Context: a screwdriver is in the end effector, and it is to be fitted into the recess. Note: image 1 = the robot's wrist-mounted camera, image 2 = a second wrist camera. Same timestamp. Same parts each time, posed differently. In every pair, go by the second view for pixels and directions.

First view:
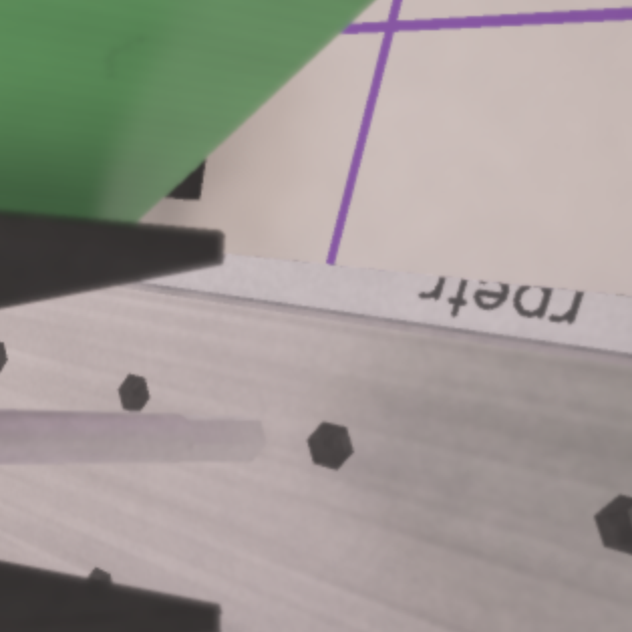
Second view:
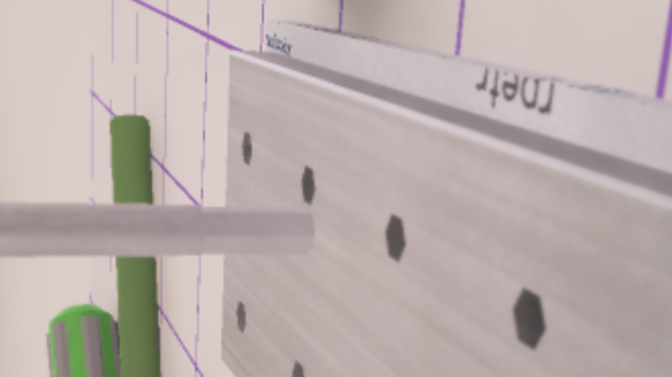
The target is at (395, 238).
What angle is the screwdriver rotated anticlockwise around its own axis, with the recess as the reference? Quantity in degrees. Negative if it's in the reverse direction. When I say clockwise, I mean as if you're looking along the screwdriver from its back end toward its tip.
2
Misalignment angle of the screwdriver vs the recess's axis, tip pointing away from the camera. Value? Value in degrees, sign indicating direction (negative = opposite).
1
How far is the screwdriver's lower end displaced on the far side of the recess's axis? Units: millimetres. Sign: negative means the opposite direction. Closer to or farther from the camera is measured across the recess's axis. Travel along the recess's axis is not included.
3
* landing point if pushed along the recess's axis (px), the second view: (381, 228)

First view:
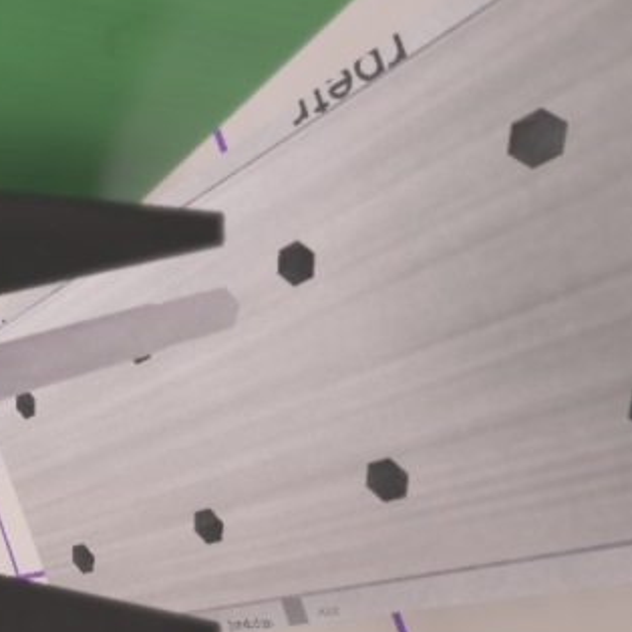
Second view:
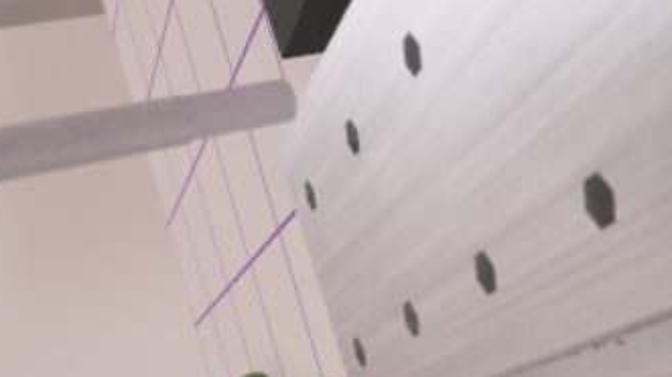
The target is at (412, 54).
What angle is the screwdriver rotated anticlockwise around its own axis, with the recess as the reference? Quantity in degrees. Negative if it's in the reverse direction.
-14
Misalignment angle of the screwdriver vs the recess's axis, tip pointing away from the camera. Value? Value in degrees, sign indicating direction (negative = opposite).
7
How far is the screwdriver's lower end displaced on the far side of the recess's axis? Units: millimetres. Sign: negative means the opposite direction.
-3
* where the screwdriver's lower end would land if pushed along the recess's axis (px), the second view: (426, 74)

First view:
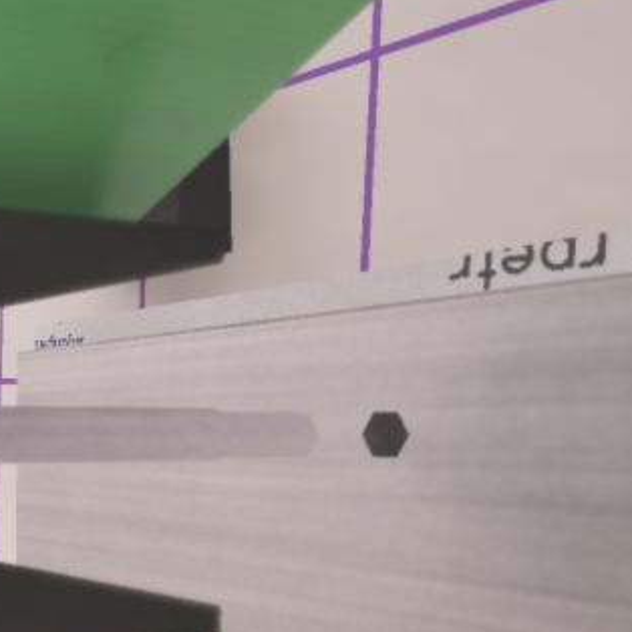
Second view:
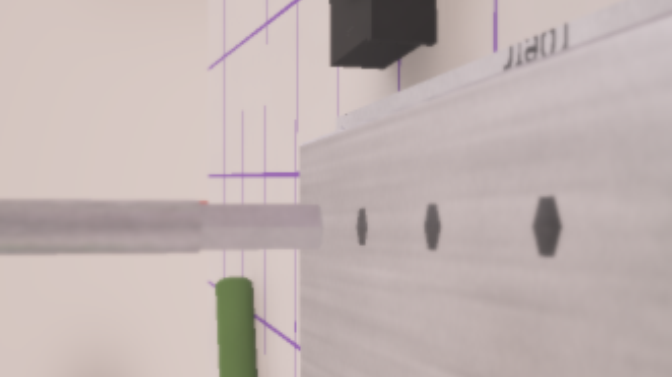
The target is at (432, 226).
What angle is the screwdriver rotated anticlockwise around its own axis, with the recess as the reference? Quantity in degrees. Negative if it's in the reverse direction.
0
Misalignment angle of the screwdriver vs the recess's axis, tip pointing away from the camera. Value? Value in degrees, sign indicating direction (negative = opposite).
0
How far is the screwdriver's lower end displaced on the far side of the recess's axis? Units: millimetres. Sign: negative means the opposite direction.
0
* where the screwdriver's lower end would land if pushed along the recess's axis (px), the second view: (432, 226)

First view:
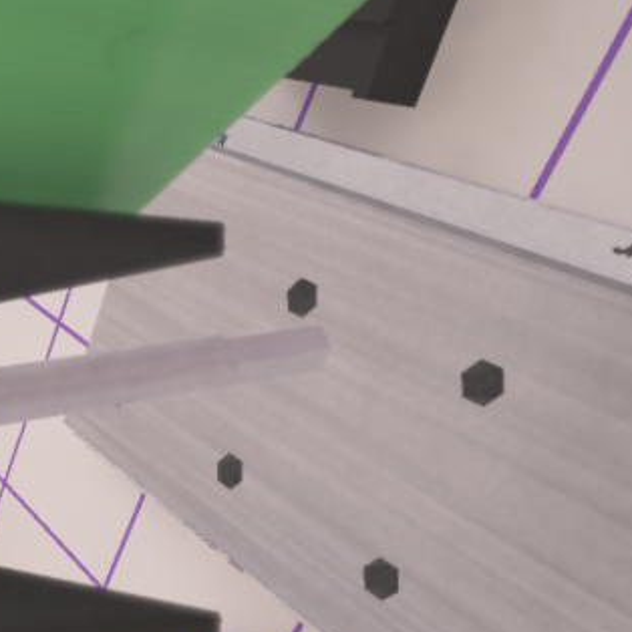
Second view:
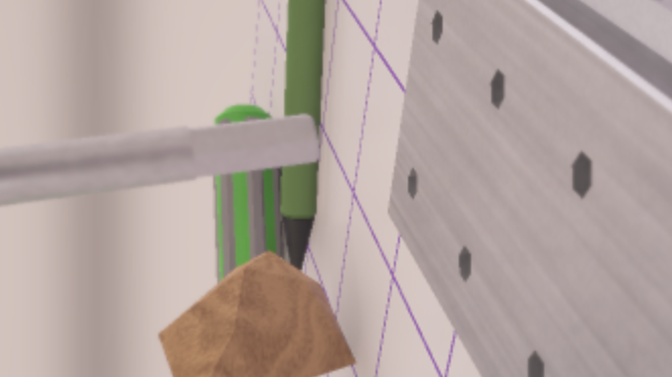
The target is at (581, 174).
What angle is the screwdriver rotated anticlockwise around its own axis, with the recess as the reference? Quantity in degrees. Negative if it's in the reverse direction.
18
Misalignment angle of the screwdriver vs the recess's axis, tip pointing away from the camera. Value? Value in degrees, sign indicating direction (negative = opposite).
-2
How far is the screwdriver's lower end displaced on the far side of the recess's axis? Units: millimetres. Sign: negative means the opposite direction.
-4
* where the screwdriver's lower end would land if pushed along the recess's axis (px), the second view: (602, 146)

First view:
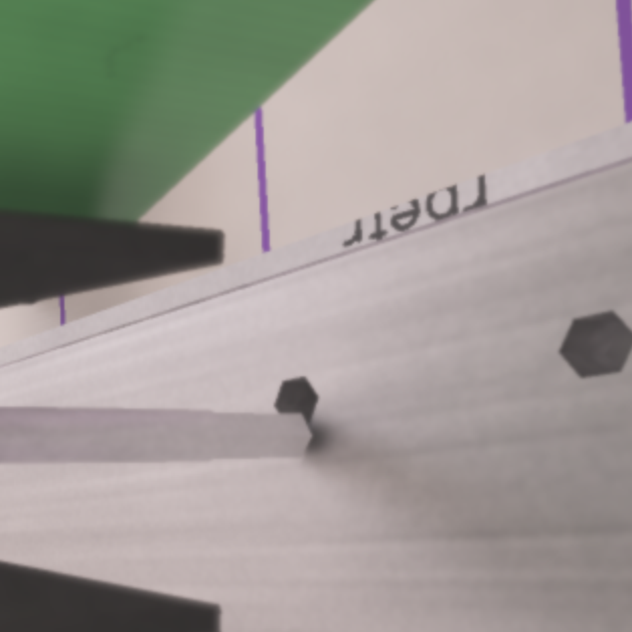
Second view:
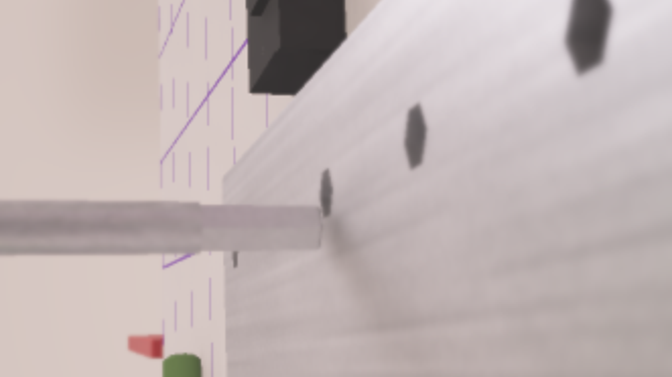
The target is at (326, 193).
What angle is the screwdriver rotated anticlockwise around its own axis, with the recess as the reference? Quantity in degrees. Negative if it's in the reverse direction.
-7
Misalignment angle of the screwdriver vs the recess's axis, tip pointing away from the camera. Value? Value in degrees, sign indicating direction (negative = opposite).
0
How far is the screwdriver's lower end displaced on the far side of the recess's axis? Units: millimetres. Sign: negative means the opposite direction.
-1
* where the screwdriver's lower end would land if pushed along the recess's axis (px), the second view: (327, 228)

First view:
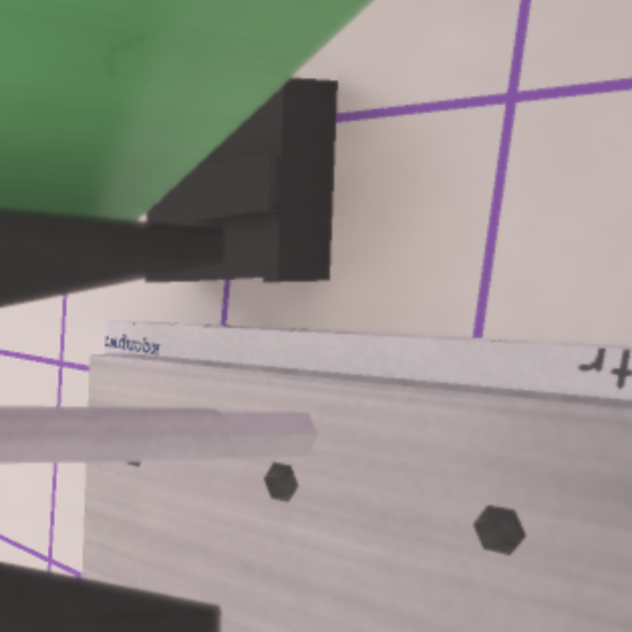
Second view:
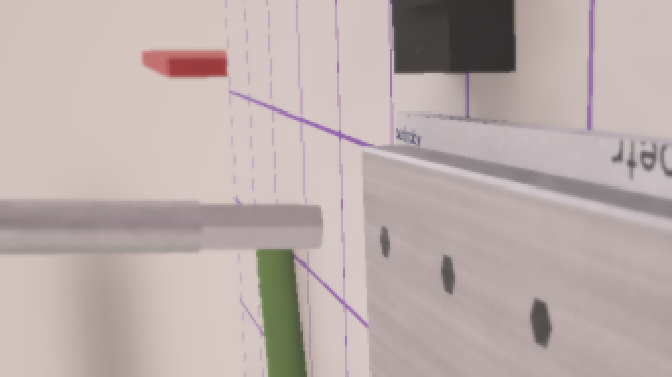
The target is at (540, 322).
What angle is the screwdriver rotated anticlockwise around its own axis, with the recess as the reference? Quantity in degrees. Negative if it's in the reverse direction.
8
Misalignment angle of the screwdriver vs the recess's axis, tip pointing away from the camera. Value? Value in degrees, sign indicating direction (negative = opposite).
0
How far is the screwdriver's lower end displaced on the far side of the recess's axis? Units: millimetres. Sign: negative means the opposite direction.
4
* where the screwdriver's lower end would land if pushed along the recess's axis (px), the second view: (513, 212)
